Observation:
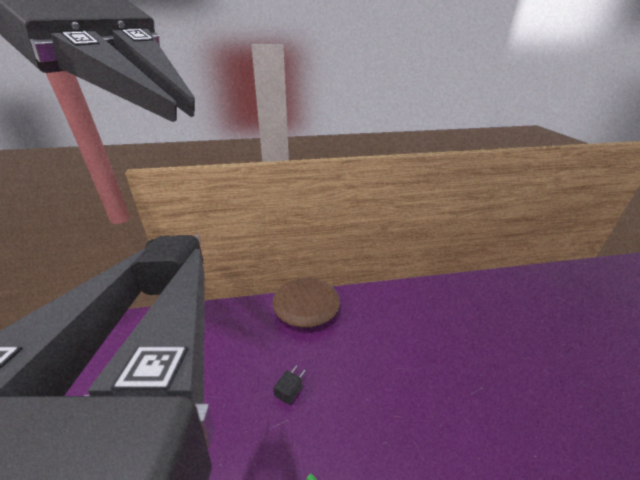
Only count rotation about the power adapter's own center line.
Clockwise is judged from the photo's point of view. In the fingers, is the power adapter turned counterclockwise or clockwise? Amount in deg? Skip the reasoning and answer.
counterclockwise, 3°
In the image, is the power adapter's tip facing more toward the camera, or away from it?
away
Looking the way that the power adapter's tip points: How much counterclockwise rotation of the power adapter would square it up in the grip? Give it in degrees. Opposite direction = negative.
-3
